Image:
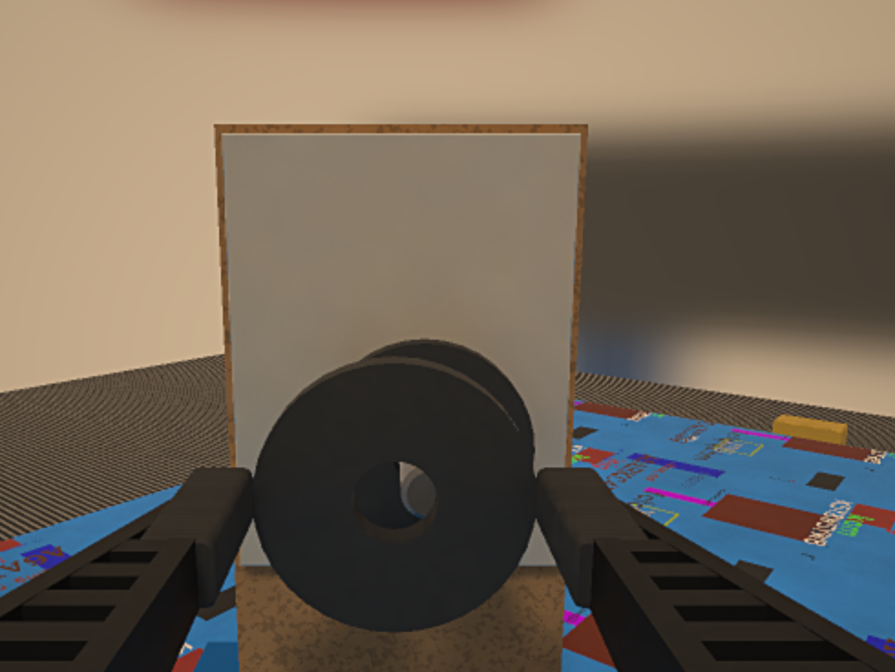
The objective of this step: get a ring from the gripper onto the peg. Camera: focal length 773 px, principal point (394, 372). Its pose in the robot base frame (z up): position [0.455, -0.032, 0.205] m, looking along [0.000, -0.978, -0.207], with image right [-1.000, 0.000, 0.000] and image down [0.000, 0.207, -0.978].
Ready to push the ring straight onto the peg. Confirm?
No. Move the ring 6 mm to the right and 4 mm further from the camera. Then slide it straight on.

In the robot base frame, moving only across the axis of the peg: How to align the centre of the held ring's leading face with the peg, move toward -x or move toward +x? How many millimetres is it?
-x, 6 mm

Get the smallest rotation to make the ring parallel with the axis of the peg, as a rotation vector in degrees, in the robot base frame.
[0, 0, 0]

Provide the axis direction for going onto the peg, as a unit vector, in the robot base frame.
[0.00, -1.00, 0.00]

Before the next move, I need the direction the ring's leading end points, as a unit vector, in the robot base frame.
[0.00, -1.00, 0.00]

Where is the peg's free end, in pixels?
(430, 494)

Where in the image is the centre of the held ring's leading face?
(394, 490)

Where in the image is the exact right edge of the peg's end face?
(453, 492)

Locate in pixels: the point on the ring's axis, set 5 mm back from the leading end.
(394, 501)

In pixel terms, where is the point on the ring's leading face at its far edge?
(403, 614)

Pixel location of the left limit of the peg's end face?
(406, 495)

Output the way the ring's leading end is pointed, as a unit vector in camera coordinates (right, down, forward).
[0.00, -0.21, 0.98]

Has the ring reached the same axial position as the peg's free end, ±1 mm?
no

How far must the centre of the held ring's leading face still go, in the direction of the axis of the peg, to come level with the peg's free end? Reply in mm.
7 mm

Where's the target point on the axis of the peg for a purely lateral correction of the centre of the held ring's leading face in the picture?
(431, 508)

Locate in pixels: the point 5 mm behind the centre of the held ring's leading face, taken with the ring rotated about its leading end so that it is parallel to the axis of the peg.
(394, 501)

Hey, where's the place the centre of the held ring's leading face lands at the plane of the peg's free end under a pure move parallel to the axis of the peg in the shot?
(394, 476)
